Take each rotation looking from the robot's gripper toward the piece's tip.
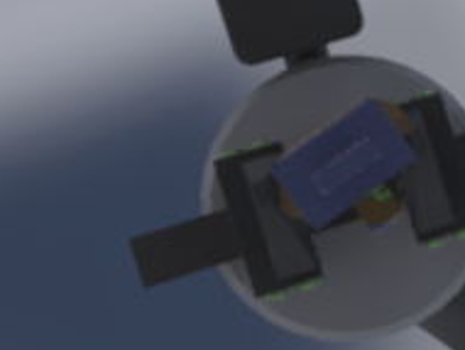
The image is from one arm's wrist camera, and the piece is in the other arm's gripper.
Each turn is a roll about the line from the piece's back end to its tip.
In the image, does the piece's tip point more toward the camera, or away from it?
Toward

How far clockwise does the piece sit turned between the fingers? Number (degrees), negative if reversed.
18

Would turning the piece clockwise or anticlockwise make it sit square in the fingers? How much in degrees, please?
Anticlockwise, 18°
